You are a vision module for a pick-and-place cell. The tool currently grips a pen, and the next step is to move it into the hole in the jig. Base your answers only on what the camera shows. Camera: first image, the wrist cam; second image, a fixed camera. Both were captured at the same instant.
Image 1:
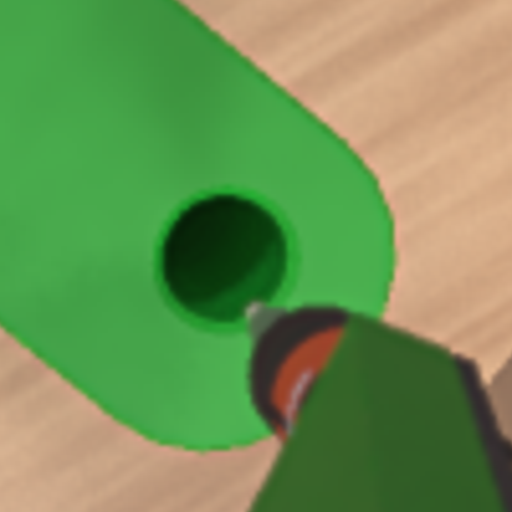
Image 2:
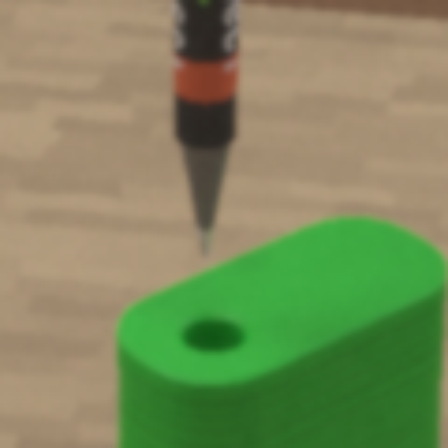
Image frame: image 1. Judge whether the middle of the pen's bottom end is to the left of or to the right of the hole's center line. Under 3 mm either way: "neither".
neither

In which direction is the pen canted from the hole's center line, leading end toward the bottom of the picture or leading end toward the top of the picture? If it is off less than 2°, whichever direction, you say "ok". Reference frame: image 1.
ok

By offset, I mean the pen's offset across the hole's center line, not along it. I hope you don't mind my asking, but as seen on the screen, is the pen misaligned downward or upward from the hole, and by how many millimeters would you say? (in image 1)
Downward, 1.2 mm

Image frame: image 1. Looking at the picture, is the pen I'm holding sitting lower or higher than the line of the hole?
lower
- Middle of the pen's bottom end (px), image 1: (252, 311)
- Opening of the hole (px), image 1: (226, 260)
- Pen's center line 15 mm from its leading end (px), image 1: (306, 363)
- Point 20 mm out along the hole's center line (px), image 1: (292, 321)
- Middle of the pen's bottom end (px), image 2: (205, 256)
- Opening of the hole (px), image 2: (213, 331)
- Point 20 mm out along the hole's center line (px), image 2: (213, 198)
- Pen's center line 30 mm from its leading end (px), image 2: (205, 47)
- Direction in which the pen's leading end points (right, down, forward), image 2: [-0.01, 0.89, 0.45]
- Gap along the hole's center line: 11.0 mm
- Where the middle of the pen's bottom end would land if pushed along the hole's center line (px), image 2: (205, 328)
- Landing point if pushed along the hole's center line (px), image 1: (218, 278)
